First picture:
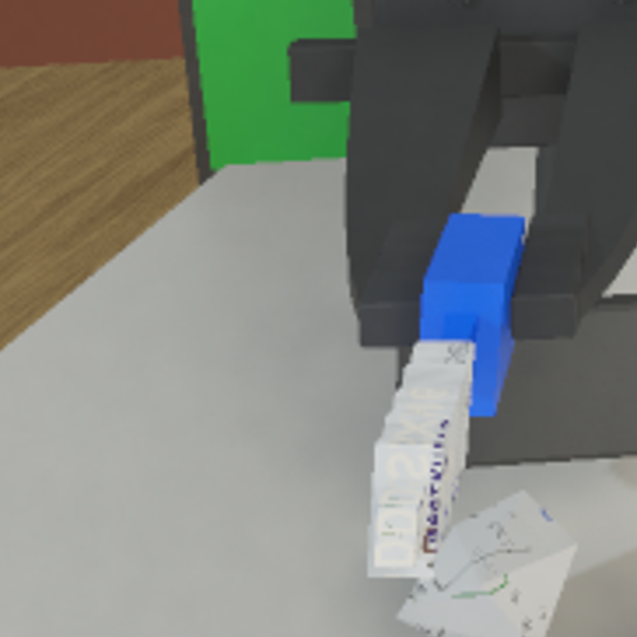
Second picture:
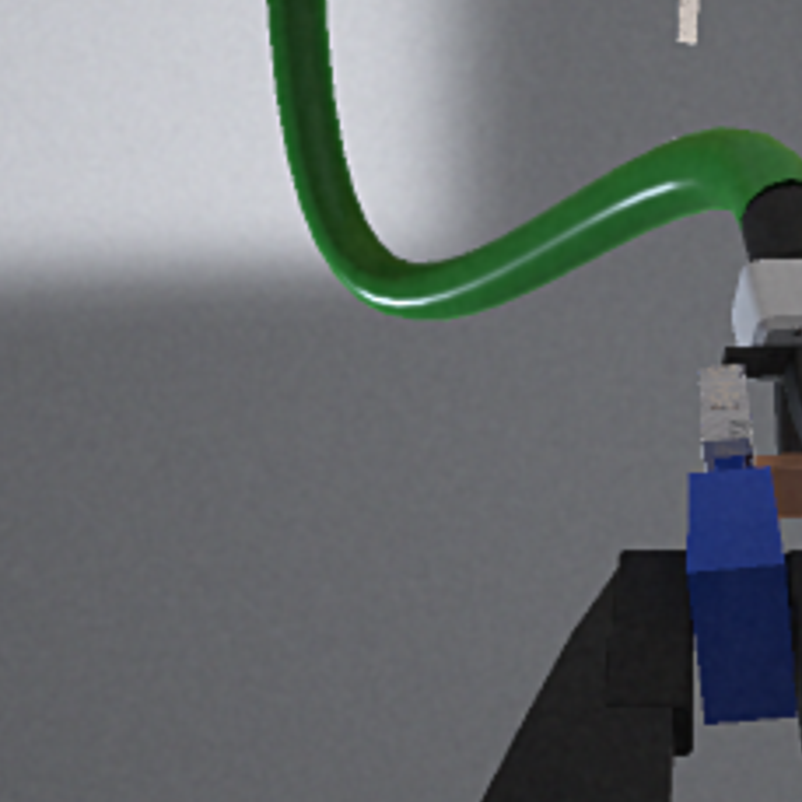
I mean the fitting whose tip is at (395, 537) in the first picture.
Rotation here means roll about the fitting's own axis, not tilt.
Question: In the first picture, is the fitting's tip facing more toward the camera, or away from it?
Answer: Toward

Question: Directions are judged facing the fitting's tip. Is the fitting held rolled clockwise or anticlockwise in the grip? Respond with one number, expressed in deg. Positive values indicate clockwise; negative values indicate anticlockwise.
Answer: 6

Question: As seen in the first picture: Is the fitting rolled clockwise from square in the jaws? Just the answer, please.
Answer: Yes

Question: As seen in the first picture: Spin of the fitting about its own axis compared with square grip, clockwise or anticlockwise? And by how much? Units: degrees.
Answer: 6 deg clockwise
